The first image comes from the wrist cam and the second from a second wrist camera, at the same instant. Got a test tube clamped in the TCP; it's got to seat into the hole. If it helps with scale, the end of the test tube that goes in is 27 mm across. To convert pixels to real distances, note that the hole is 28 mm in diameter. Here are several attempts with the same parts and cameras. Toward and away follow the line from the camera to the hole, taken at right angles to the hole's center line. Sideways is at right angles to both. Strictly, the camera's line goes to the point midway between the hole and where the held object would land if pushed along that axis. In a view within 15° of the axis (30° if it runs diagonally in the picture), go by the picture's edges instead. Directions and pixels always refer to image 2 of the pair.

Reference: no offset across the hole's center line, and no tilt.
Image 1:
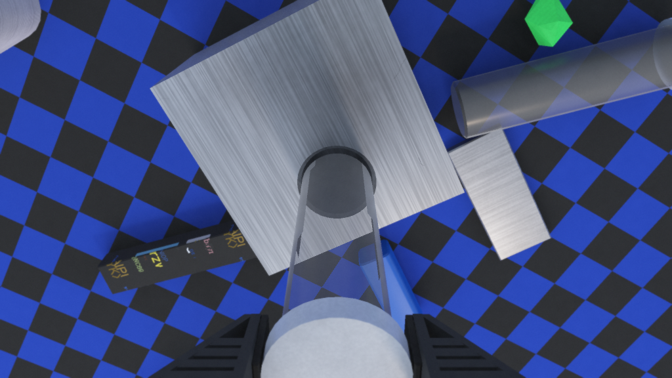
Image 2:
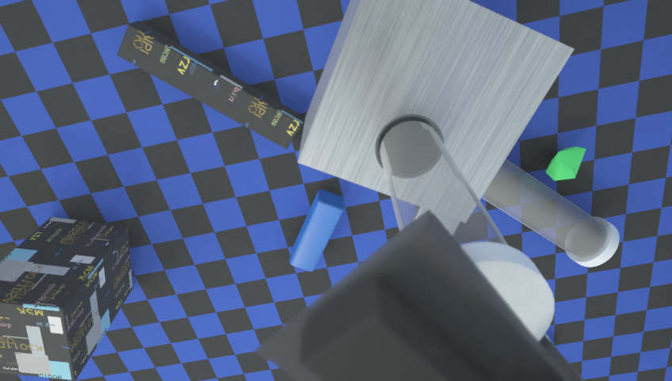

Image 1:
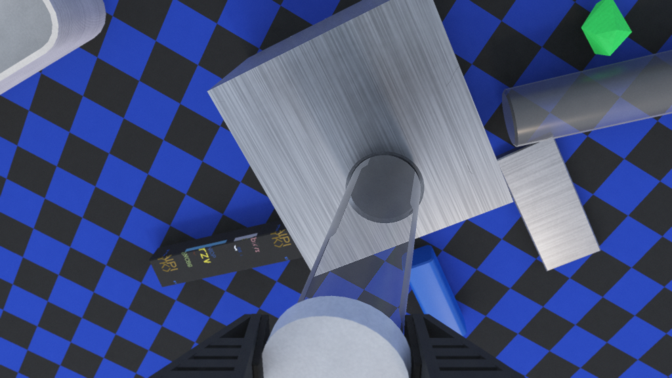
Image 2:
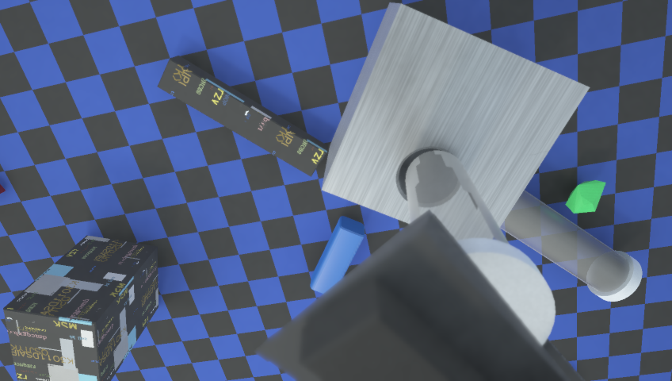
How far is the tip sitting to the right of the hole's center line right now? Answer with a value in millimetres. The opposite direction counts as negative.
2
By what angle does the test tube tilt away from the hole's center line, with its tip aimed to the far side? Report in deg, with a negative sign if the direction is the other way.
6
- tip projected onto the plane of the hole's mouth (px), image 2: (433, 174)
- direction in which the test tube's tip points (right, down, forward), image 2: [0.12, -0.32, 0.94]

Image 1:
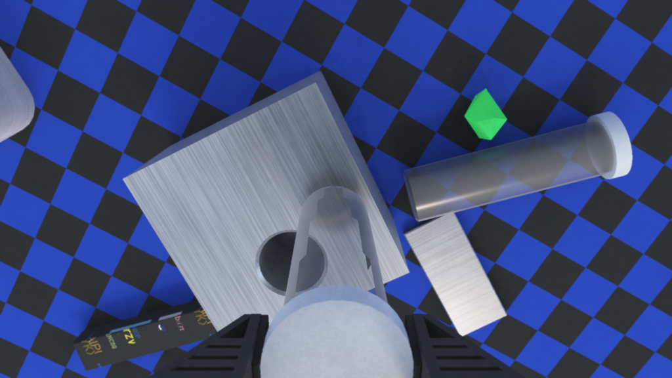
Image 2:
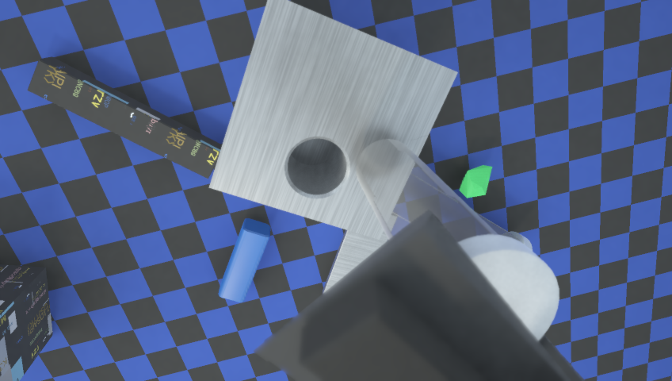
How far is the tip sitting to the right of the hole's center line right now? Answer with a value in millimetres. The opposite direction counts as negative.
29
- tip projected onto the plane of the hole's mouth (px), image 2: (380, 160)
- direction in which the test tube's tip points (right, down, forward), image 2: [-0.13, -0.36, 0.92]

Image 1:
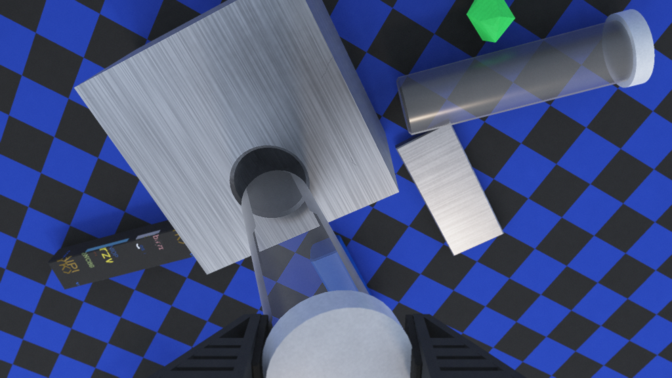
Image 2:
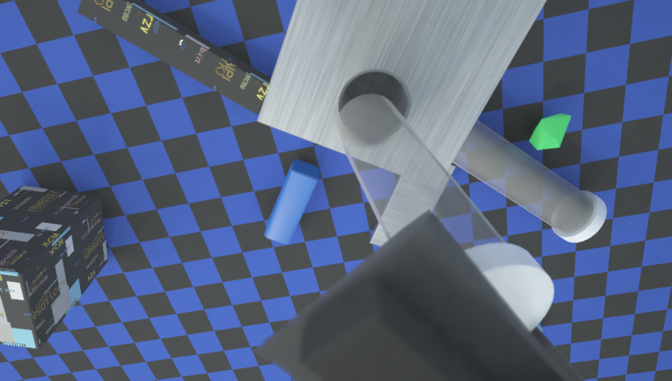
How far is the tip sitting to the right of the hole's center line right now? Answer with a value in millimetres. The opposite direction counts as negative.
-5
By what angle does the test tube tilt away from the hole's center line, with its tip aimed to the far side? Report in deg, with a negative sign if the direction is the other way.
-9
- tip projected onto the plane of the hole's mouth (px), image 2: (365, 120)
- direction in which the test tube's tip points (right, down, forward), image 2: [-0.21, -0.55, 0.81]

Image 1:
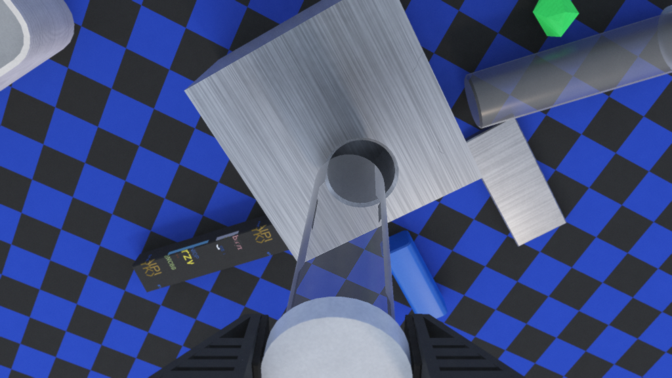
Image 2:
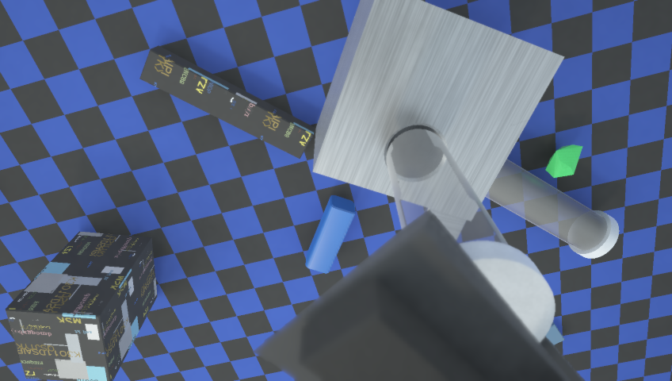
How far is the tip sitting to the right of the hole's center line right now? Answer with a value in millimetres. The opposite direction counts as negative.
-1
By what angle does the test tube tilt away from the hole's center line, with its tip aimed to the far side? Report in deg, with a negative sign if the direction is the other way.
3
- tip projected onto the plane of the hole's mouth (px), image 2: (410, 145)
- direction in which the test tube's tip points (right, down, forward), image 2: [0.03, -0.42, 0.91]

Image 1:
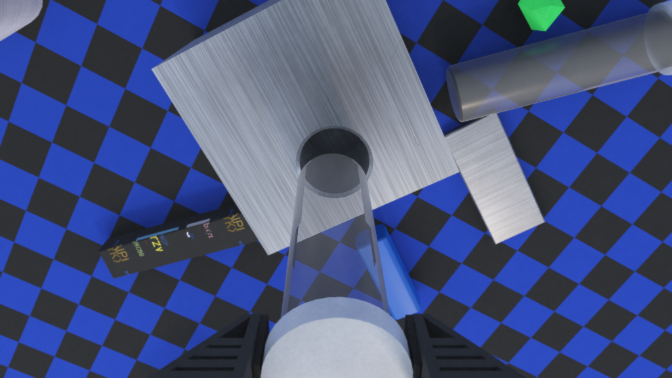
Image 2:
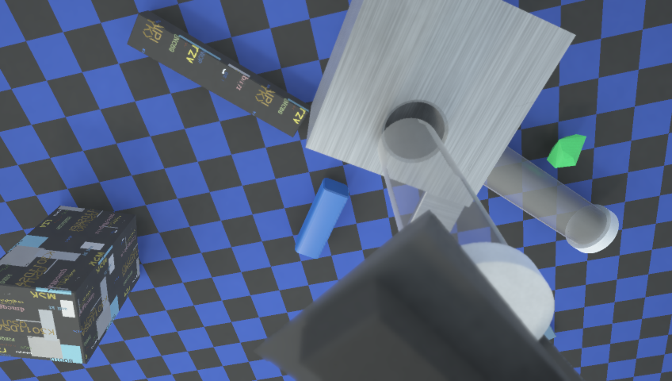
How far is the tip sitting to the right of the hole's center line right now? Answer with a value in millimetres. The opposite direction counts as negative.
-5
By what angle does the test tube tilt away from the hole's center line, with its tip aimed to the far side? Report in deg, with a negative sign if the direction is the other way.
-1
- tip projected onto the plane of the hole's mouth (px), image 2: (404, 138)
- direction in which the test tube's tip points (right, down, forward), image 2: [-0.02, -0.46, 0.89]
